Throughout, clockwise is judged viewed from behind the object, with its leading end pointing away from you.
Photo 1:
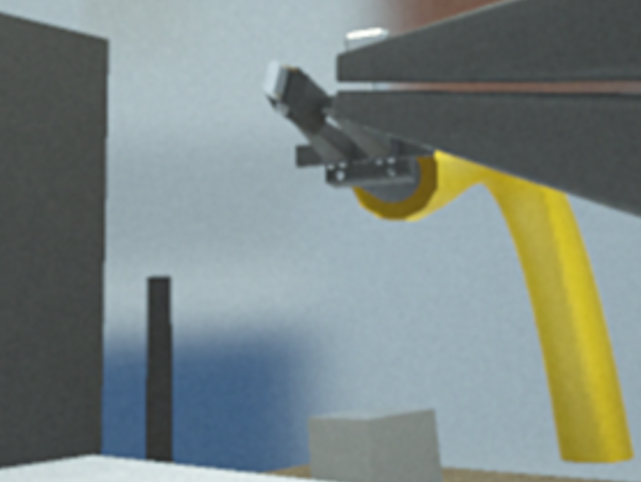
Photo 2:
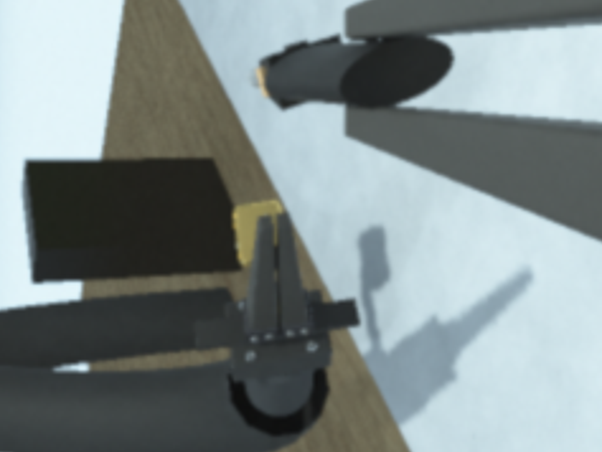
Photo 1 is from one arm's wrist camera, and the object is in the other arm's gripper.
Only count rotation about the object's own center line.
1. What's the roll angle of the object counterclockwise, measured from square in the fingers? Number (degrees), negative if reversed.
+17
